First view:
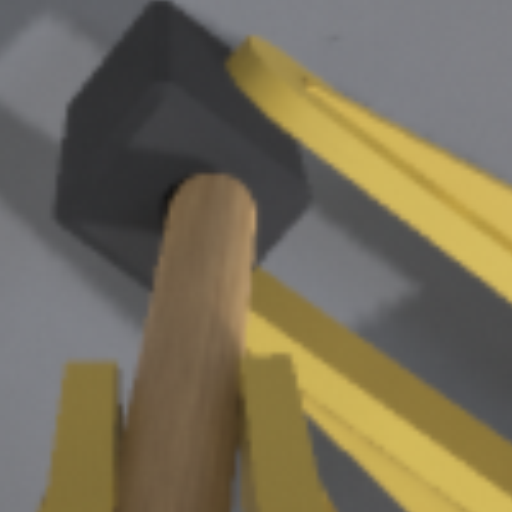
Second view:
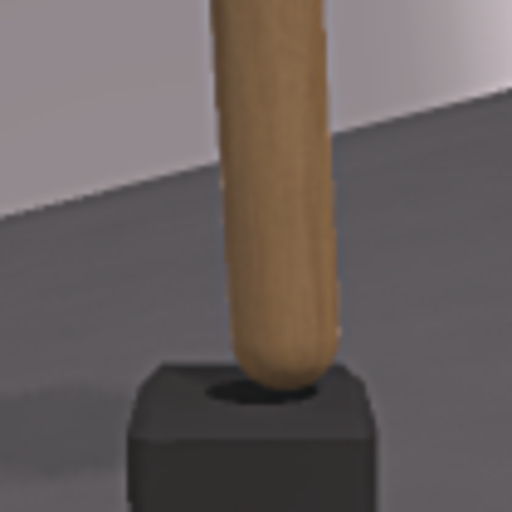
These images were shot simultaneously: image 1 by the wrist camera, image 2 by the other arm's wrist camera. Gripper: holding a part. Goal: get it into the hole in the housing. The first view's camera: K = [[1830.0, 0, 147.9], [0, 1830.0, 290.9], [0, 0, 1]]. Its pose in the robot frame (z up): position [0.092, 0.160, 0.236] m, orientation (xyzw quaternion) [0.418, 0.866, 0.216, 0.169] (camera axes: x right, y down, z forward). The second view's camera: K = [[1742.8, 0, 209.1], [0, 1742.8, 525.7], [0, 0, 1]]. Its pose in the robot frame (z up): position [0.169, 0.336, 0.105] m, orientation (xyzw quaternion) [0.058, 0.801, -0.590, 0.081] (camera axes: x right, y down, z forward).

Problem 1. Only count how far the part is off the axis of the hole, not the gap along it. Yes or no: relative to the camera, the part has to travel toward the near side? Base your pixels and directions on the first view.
No
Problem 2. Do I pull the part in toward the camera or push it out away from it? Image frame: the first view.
Push it out away from the camera, 1.5 mm.
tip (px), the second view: (288, 388)
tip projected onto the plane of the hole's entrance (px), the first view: (214, 200)
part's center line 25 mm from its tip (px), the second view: (269, 59)
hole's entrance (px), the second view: (261, 391)
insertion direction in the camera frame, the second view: [0.01, 0.95, 0.30]
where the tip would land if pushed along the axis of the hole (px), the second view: (288, 391)
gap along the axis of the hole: 0.2 mm
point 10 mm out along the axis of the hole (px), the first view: (204, 252)
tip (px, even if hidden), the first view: (214, 201)
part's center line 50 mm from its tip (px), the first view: (181, 429)
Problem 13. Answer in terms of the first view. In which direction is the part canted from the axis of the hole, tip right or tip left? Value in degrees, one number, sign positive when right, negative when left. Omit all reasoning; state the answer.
4.8
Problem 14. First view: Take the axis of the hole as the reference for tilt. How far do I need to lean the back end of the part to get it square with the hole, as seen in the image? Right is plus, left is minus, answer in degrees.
4.8°
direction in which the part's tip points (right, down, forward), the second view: [0.07, 0.97, 0.24]
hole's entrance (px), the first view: (202, 216)
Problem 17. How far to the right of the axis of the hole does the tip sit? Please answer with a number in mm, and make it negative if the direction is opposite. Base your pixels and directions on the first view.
1.4
